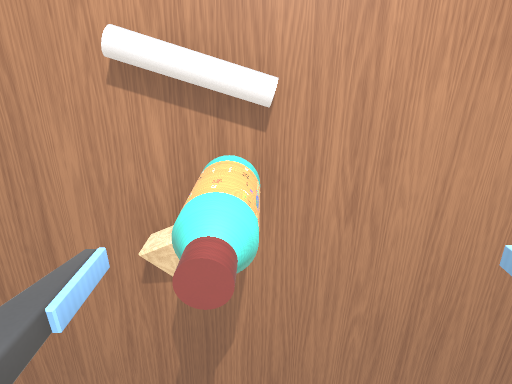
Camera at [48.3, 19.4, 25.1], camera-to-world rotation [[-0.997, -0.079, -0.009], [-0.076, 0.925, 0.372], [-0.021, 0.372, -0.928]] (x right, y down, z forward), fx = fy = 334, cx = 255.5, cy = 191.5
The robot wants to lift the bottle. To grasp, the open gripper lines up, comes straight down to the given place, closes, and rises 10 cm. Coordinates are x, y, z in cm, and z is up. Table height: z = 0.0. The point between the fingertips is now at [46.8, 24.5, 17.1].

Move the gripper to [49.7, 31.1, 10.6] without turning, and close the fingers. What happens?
The fingers miss it, and close on air.

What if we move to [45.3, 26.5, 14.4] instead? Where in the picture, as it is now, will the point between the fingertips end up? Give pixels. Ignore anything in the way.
[327, 266]

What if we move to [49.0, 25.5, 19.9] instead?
[207, 363]

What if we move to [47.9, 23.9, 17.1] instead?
[262, 233]

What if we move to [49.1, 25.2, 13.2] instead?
[231, 212]
